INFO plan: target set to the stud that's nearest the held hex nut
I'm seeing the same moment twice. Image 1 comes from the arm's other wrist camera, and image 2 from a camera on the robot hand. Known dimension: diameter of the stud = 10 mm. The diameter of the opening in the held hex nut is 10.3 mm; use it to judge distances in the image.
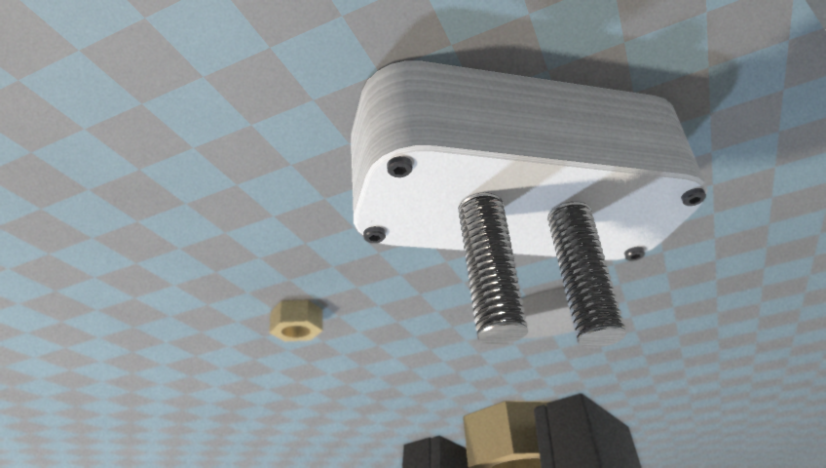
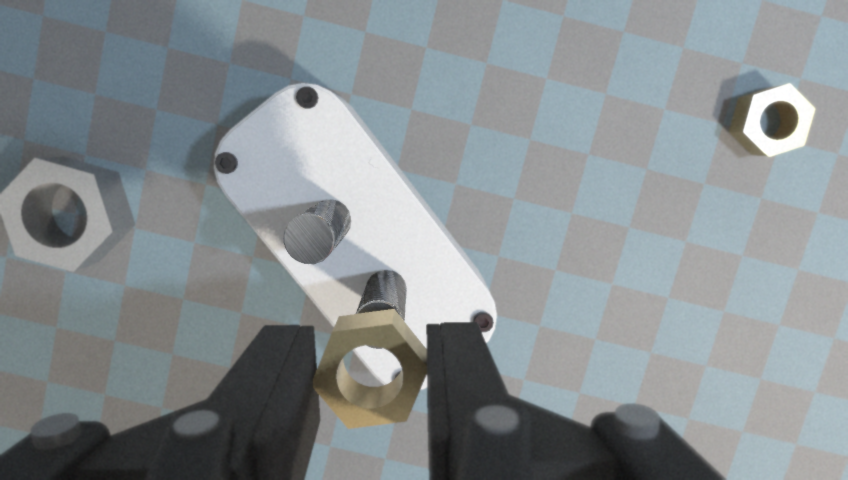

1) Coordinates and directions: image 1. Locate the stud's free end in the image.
(502, 335)
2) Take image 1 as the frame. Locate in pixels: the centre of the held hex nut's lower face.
(512, 415)
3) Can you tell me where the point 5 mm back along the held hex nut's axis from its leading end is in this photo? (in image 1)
(517, 445)
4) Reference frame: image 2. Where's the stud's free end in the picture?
(378, 325)
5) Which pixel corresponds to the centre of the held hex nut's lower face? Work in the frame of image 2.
(373, 357)
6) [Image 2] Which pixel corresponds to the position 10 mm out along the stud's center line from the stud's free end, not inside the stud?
(374, 341)
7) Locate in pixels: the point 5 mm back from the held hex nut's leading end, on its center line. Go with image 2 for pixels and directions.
(371, 368)
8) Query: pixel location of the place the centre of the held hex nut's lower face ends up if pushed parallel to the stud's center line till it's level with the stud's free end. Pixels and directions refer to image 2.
(379, 330)
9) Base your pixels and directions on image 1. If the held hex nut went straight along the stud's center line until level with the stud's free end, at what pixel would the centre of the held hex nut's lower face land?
(499, 334)
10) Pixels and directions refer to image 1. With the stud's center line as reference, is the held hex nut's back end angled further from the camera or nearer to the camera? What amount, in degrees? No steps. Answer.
1 degree nearer
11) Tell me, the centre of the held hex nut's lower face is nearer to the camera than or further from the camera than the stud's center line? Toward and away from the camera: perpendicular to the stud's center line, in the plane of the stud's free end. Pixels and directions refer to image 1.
Nearer
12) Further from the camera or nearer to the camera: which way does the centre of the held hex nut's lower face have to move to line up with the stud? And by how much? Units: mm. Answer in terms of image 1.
0.9 mm further
